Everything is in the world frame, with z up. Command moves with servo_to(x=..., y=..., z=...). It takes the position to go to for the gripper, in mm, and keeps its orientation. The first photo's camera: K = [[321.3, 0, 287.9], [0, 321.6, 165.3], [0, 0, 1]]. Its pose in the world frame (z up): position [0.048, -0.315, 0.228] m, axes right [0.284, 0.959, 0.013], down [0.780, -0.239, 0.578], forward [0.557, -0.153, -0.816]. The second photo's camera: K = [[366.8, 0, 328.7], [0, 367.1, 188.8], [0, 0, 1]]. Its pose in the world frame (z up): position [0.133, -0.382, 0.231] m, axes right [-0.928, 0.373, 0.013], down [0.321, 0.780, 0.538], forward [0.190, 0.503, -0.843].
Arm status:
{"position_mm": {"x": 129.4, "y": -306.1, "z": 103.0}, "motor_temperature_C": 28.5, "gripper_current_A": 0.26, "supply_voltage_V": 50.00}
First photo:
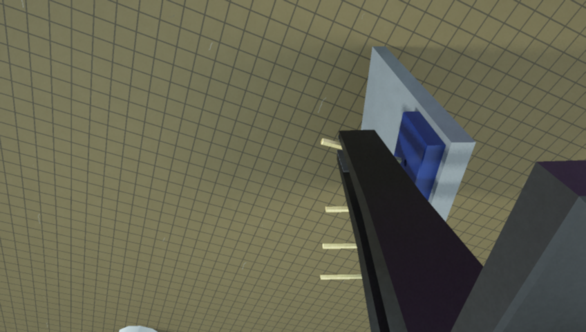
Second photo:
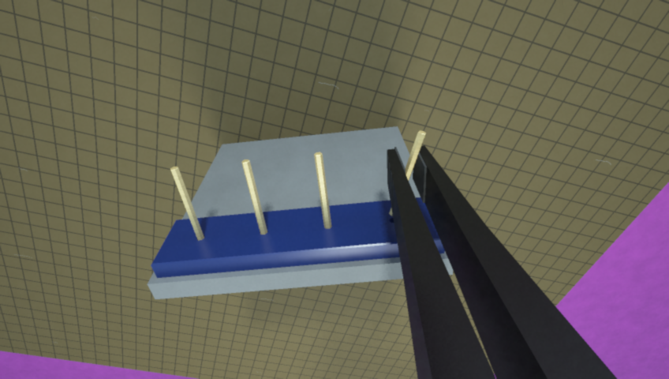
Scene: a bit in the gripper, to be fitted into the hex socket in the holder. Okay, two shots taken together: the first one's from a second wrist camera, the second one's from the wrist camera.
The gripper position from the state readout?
{"x": 129.4, "y": -306.1, "z": 103.0}
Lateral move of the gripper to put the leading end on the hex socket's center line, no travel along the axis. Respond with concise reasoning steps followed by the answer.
Now at {"x": 129.4, "y": -306.1, "z": 103.0}
Move by {"x": 0.1, "y": 0.0, "z": 1.6}
x: 129.4 + 0.1 = 129.5
y: -306.1 + 0.0 = -306.1
z: 103.0 + 1.6 = 104.6
=> servo_to(x=129.5, y=-306.1, z=104.6)
